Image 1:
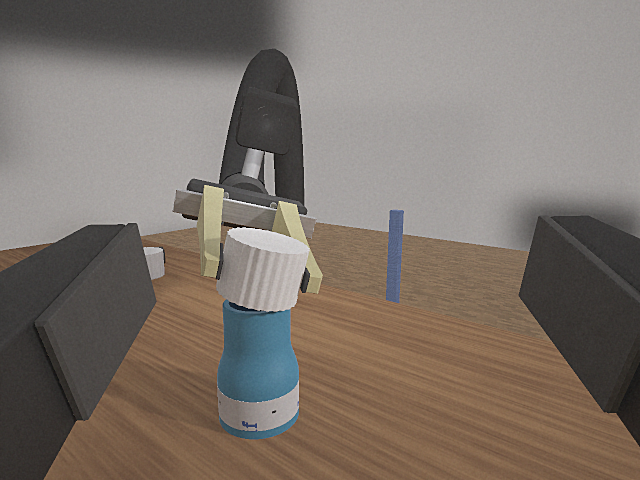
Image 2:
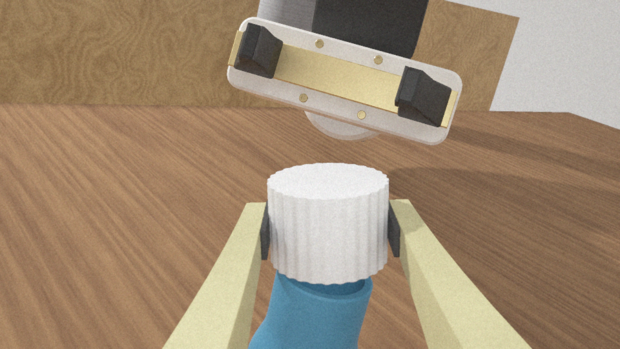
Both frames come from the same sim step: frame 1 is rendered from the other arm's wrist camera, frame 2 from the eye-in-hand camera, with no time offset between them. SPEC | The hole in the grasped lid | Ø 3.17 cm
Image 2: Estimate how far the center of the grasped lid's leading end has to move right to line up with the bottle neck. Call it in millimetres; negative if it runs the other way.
0.3
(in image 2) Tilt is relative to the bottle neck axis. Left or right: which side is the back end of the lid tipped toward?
Left
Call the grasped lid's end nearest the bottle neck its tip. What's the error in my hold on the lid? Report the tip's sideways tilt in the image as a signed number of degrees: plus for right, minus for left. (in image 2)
14°
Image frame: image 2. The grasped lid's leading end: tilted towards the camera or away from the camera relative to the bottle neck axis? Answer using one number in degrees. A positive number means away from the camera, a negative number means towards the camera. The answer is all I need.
-1
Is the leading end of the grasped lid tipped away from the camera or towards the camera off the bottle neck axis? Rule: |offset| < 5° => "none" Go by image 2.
none
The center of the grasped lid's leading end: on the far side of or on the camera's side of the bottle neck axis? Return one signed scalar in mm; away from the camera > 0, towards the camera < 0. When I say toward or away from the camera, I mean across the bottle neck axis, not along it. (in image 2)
2.0
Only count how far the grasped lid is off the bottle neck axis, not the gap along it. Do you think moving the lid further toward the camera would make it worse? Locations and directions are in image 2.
No
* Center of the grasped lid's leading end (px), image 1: [256, 293]
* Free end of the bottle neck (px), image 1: [256, 301]
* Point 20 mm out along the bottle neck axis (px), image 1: [255, 257]
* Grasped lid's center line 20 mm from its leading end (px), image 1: [266, 250]
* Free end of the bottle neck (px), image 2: [325, 272]
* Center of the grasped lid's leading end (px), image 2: [328, 256]
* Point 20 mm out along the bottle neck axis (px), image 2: [340, 213]
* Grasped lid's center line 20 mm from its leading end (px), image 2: [328, 194]
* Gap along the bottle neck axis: 4.4 mm
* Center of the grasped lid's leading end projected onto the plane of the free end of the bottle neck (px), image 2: [325, 268]
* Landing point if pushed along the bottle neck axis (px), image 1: [257, 302]
